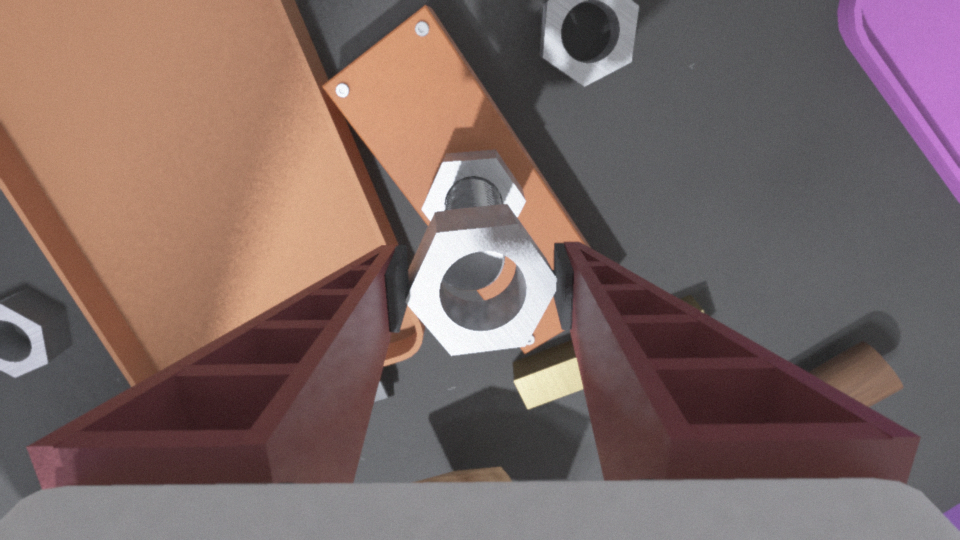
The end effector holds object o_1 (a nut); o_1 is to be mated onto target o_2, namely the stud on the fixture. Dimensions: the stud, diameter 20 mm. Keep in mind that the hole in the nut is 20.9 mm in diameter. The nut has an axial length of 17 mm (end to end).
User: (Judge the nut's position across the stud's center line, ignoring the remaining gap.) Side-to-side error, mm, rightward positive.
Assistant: 2.1 mm
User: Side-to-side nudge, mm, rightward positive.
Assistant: -2.1 mm
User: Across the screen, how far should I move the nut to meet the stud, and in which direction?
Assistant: 2.1 mm to the left
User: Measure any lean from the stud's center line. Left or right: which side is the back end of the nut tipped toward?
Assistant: Right
